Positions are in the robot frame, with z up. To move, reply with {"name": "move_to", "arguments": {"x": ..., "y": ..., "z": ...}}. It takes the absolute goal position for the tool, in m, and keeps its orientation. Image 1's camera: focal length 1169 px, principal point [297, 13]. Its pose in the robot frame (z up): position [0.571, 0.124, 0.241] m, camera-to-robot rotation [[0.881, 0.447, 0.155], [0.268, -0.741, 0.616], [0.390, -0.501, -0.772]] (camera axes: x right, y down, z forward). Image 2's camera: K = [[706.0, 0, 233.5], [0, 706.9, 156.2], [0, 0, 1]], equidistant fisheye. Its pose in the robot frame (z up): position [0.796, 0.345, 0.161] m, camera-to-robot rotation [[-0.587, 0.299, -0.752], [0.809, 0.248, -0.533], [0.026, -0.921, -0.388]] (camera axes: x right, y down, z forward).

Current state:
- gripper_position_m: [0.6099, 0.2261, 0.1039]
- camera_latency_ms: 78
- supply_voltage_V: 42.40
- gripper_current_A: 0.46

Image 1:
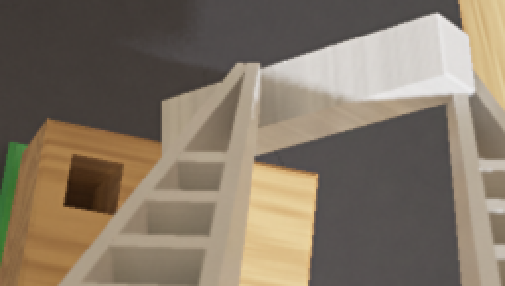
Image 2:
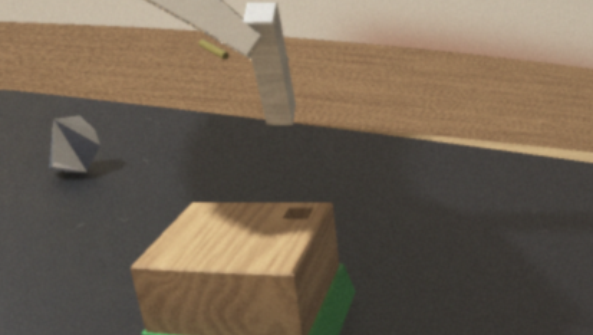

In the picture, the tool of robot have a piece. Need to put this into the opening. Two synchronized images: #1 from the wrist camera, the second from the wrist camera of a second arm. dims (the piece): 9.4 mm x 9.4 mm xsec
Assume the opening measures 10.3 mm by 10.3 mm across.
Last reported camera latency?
78 ms
